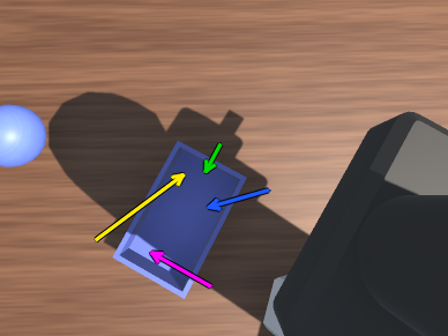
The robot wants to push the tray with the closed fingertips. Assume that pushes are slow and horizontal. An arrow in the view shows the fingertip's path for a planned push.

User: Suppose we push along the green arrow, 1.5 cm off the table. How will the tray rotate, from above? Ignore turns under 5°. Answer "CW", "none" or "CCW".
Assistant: none
